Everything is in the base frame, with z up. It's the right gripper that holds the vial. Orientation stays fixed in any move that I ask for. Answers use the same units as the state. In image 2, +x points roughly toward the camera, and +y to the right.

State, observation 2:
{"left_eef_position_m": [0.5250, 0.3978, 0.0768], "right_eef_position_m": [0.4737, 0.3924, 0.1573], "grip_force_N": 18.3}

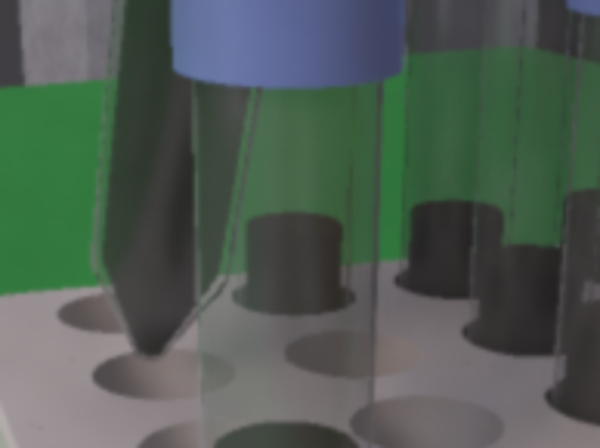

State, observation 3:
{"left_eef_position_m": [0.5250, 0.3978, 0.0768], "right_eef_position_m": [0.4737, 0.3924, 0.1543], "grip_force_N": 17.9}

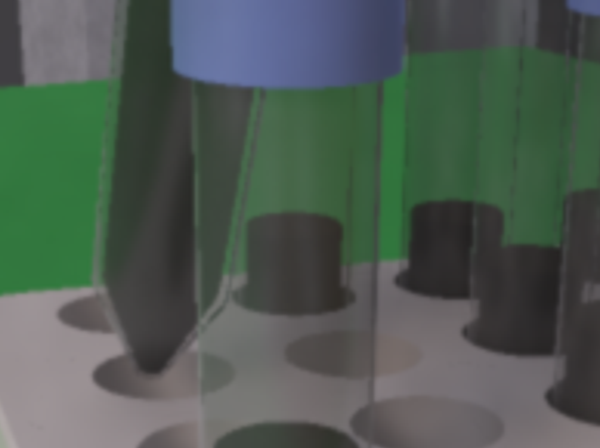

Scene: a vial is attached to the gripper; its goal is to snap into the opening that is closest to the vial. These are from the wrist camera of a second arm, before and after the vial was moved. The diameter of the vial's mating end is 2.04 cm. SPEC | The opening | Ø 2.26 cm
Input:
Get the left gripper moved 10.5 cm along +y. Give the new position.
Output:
[0.5250, 0.5028, 0.0768]
